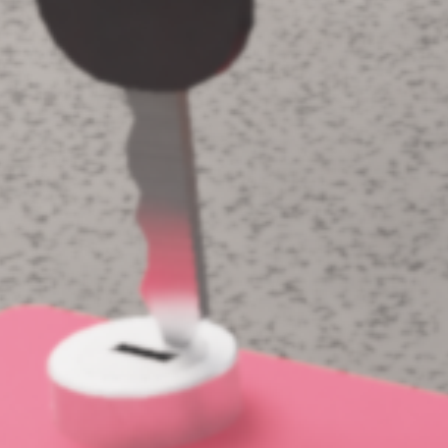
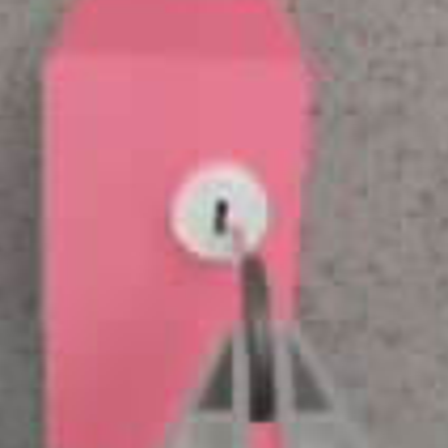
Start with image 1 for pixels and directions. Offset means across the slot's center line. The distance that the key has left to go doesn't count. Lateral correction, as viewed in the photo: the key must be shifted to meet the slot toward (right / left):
Left
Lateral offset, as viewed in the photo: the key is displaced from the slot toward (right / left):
Right
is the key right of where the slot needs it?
yes
